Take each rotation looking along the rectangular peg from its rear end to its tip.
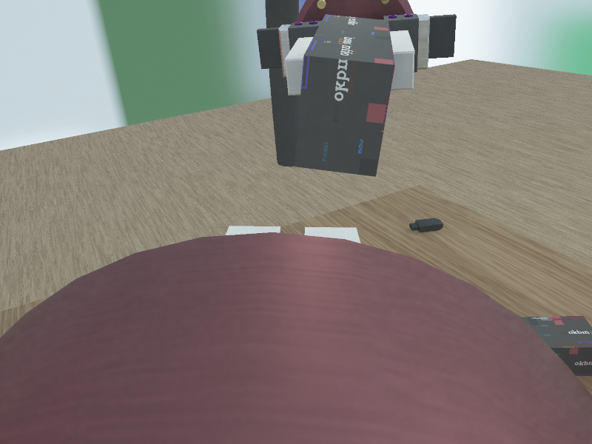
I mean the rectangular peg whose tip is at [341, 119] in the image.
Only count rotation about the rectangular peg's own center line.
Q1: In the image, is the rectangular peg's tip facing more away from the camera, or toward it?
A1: toward
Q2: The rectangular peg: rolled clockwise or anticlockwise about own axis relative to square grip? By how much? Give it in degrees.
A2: anticlockwise, 9°
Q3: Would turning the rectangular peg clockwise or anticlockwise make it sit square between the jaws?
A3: clockwise
